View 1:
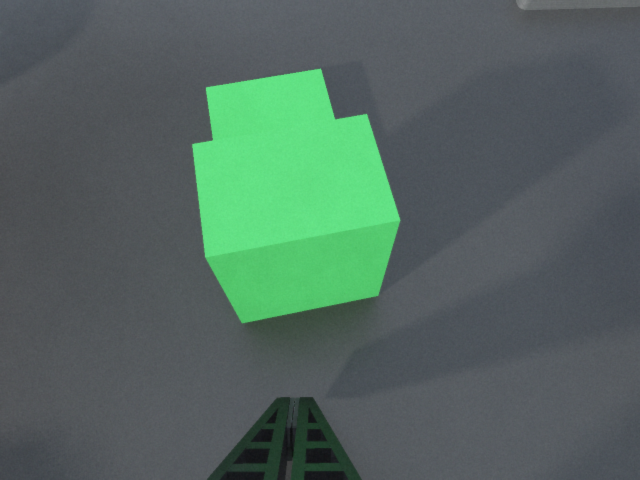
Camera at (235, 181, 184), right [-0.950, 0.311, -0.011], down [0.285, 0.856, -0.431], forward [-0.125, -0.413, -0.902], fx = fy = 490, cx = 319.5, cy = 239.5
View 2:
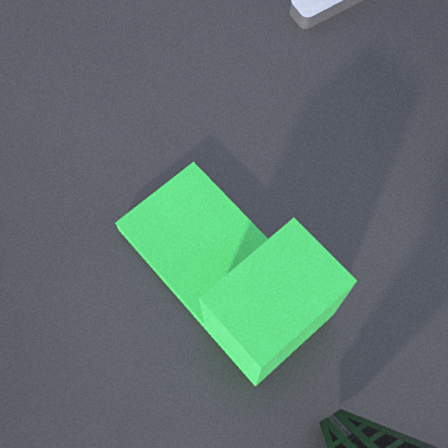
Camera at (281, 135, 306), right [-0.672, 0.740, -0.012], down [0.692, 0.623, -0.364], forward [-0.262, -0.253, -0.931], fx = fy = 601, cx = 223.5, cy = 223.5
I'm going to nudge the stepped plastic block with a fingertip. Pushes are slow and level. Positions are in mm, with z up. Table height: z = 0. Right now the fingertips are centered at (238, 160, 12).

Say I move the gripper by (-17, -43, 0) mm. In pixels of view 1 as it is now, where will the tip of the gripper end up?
(305, 281)

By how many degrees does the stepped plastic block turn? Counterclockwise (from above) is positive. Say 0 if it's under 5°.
0
